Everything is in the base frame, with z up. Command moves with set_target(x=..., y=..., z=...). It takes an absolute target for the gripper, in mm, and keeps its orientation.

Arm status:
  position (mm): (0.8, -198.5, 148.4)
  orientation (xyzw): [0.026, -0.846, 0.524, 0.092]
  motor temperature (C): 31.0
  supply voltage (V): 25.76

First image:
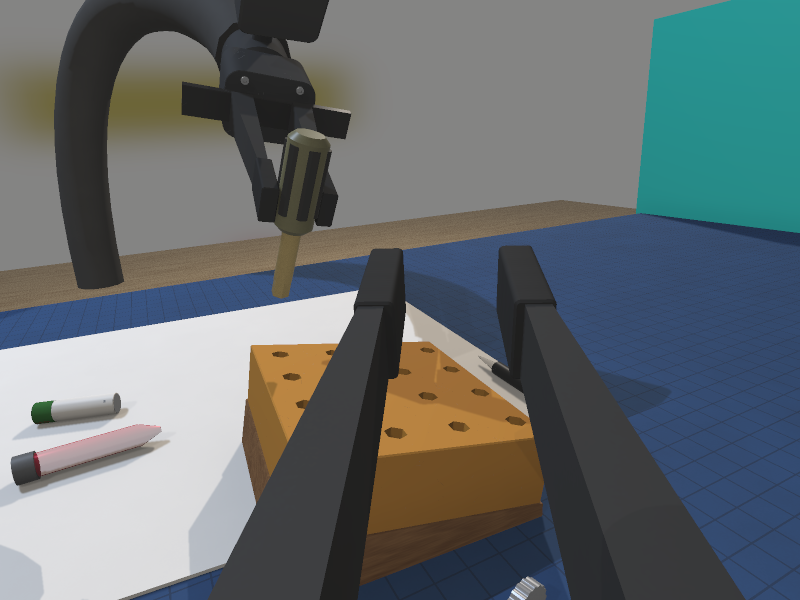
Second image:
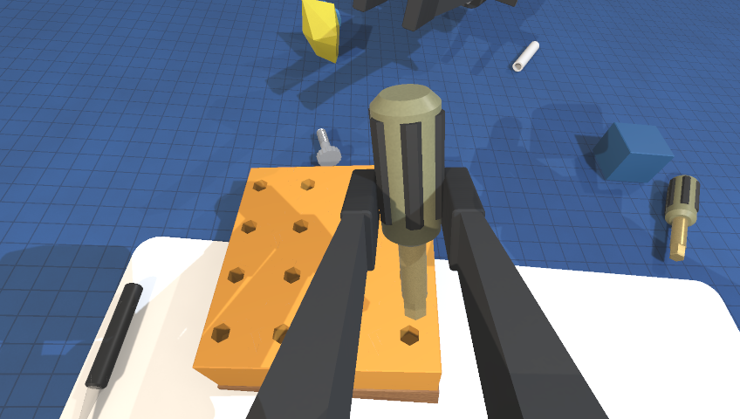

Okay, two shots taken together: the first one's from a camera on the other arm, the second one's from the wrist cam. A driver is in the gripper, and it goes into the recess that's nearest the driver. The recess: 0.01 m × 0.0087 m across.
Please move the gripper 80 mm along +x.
set_target(x=80.8, y=-198.5, z=148.4)
